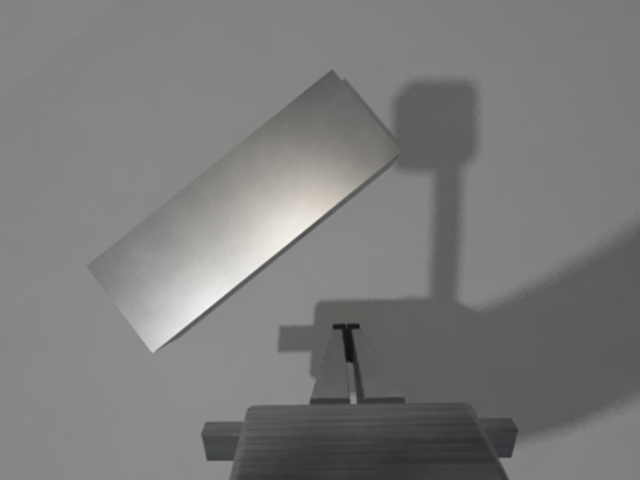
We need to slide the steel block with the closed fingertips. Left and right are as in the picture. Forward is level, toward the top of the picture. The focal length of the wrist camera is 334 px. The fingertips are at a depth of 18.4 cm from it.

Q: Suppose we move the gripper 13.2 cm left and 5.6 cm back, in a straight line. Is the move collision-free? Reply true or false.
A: true
